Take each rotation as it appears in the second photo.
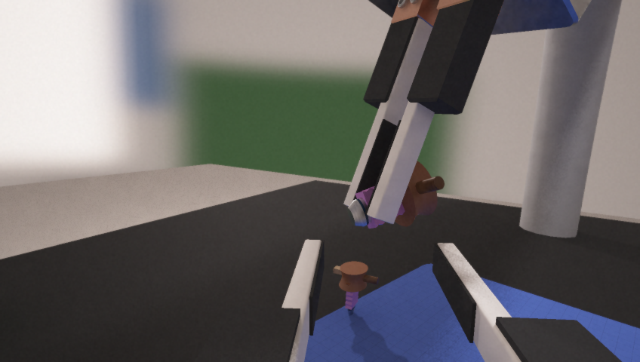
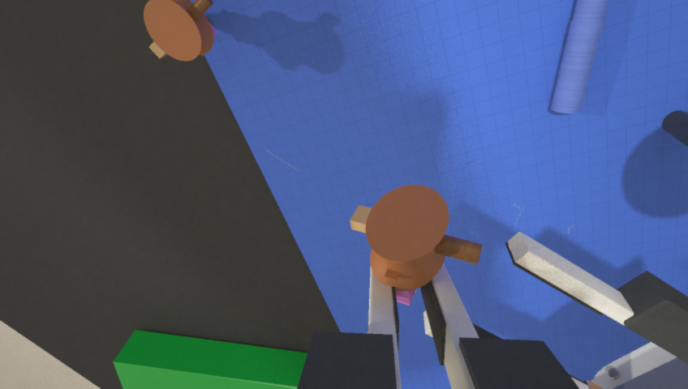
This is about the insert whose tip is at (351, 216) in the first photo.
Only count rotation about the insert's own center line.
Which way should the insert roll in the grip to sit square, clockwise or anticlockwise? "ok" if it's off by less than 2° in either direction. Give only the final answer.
anticlockwise
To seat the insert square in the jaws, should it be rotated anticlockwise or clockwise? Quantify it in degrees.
anticlockwise, 22°
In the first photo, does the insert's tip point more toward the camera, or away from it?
toward
